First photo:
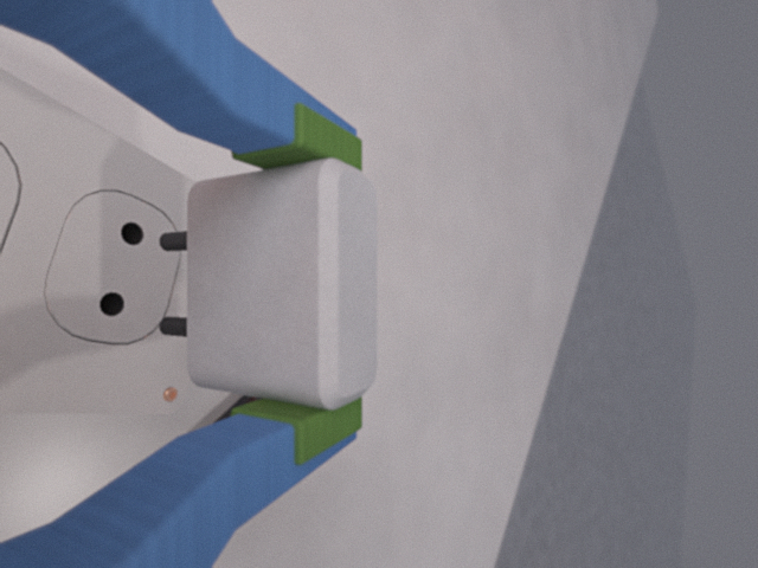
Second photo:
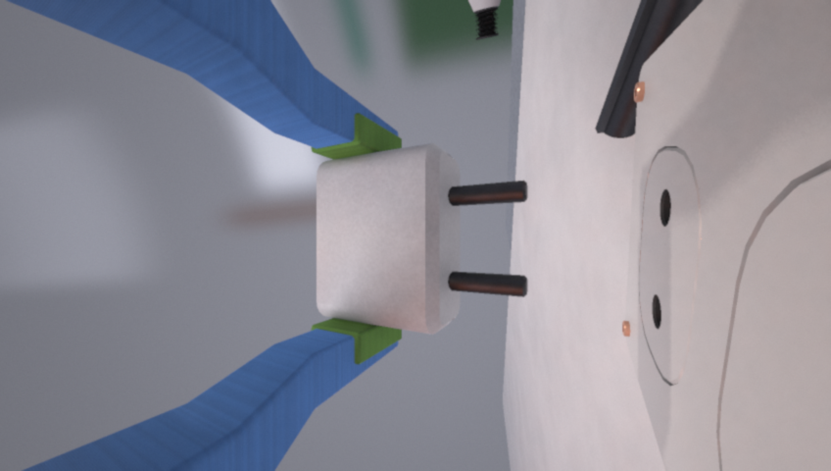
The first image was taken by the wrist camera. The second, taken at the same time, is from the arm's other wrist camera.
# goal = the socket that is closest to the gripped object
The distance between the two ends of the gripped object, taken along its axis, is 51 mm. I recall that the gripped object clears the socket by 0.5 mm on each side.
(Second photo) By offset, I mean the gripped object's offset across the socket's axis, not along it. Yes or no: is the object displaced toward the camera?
Yes

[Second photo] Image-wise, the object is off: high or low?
High

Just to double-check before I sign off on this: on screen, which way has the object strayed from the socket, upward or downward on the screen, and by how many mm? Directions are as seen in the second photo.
Upward, 4 mm
